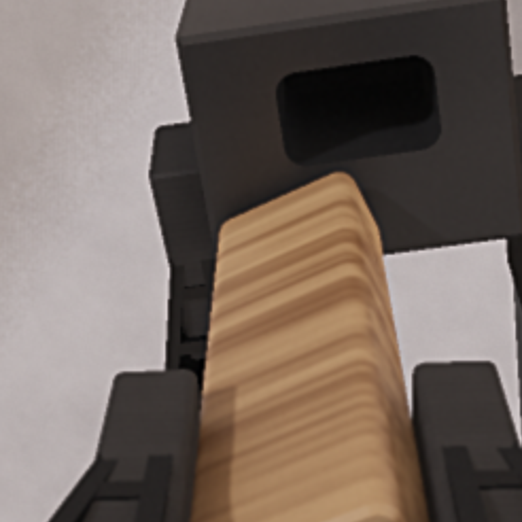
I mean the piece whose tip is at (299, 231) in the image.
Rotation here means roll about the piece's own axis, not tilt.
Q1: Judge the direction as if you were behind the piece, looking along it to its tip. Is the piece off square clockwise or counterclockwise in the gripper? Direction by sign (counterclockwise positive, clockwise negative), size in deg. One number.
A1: 24

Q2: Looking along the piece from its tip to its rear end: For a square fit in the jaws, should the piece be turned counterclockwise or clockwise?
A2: counterclockwise

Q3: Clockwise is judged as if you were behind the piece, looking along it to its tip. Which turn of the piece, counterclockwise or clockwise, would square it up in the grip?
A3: clockwise

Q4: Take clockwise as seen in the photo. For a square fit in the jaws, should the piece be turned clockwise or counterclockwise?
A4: clockwise
